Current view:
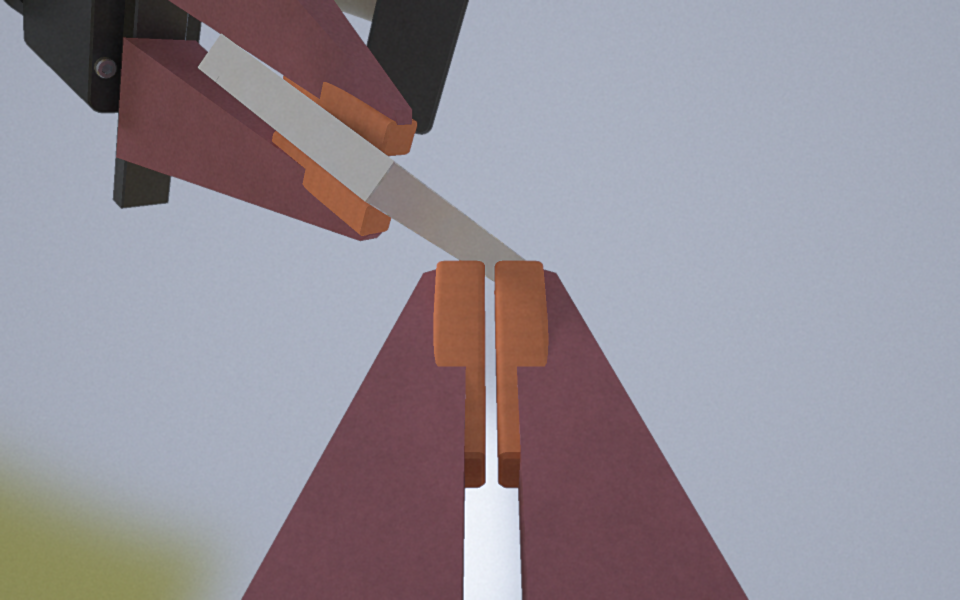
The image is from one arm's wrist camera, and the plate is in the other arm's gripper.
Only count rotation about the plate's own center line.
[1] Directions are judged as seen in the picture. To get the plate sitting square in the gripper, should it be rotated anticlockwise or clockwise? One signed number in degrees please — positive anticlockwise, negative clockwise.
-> 30
